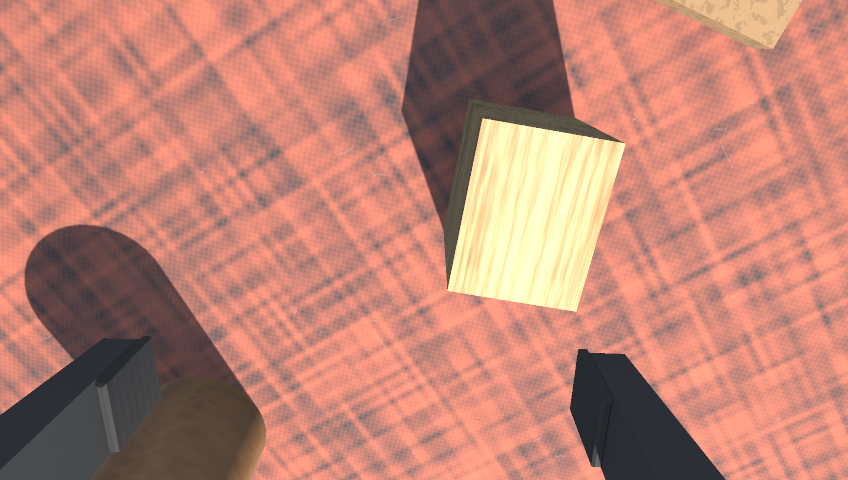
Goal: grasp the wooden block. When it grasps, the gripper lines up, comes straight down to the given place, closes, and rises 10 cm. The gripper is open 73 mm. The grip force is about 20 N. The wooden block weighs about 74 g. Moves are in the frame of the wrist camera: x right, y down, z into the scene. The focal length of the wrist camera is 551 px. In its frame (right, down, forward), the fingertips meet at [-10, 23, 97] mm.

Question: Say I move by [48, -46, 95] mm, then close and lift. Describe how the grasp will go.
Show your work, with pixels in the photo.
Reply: Open fingertips: [428, 171] and [638, 177]
Their height above the table: 23 mm
Way in: clear.
The fingers overlap it by 34 mm from their tips.
Width at the pads: 42 mm
Once gripped, the pads press on it about 10° from head-on.
Weight: about 74 g
Center of mass: [517, 195], 6 mm horizontally from the middle of where it's gripped
The pads can hold that.
Answer: It's held firmly, and lifts cleanly.

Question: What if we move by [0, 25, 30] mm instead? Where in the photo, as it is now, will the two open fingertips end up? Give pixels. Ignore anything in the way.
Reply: [220, 447] and [538, 456]
